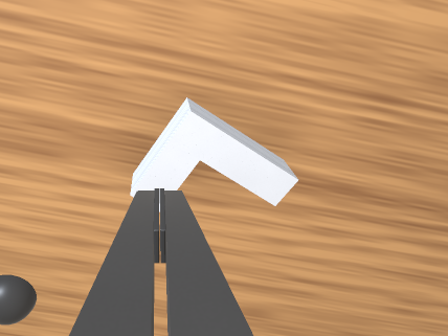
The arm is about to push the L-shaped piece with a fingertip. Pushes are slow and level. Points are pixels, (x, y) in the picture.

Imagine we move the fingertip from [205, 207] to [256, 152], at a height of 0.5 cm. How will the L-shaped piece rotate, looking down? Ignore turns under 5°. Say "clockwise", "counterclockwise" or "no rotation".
counterclockwise
